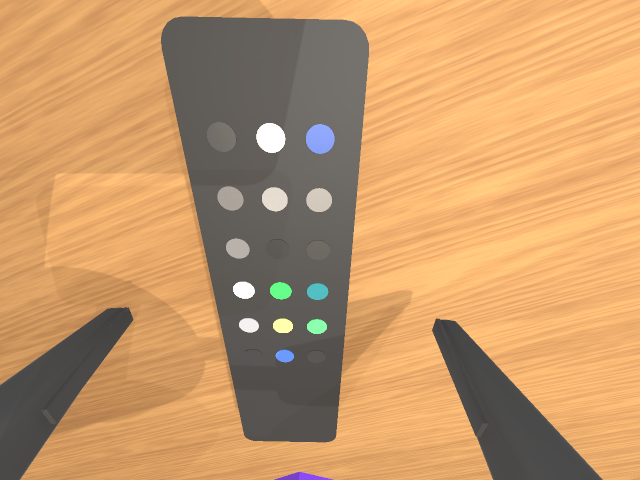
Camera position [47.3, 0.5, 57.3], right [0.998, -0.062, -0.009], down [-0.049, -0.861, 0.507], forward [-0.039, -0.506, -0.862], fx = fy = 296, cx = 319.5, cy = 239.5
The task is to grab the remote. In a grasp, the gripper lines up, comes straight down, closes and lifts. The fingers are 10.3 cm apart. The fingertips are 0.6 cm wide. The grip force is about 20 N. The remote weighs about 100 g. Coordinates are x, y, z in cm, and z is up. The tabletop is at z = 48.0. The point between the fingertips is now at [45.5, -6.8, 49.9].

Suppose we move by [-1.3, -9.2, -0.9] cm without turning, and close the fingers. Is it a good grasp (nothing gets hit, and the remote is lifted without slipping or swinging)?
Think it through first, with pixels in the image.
Open fingertips: [184, 430] and [380, 436]
Their height above the table: 1.0 cm
Way in: clear.
Between the pads: nothing. They close 0.5 cm to the side of it.
Answer: No
